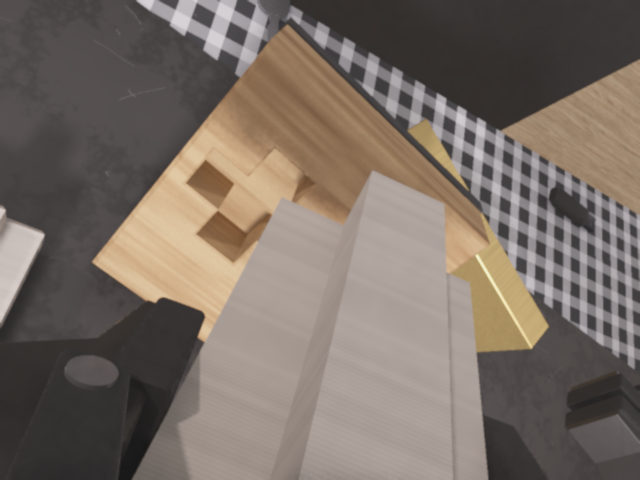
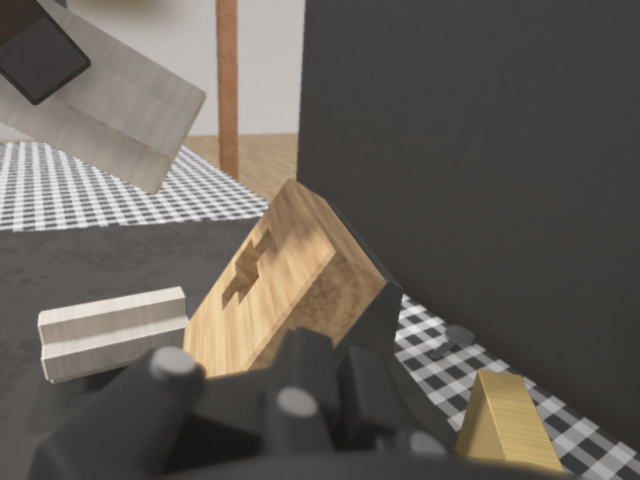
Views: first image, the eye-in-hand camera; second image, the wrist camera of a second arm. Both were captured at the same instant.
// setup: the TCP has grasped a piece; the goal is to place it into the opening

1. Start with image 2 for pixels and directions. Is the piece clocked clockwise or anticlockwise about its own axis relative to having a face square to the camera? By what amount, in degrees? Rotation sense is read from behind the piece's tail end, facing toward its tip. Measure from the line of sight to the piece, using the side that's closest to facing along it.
7 degrees anticlockwise
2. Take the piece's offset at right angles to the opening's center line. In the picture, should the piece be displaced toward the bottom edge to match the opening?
Yes
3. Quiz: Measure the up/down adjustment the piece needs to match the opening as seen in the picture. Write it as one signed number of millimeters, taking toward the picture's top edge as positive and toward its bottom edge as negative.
-31.3 mm
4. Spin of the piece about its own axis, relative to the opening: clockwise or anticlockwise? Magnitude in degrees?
19 degrees anticlockwise
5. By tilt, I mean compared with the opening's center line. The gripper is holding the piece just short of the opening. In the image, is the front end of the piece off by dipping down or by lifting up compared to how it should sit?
up
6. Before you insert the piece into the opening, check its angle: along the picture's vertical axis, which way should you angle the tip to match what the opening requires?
Down
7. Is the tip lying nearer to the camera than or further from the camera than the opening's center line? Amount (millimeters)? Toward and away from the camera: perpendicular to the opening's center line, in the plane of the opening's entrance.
26.2 mm nearer
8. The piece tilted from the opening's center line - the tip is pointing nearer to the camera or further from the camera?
Nearer
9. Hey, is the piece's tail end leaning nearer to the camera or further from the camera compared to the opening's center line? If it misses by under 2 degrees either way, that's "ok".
Further
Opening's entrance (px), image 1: (252, 211)
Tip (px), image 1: (362, 263)
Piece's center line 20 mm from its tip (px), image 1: (348, 329)
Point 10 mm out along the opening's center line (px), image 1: (244, 226)
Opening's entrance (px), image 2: (244, 268)
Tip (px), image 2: (181, 146)
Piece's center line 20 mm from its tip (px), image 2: (127, 118)
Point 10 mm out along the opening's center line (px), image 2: (226, 259)
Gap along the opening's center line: 52.2 mm
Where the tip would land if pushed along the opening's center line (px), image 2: (295, 216)
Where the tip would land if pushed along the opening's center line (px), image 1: (371, 164)
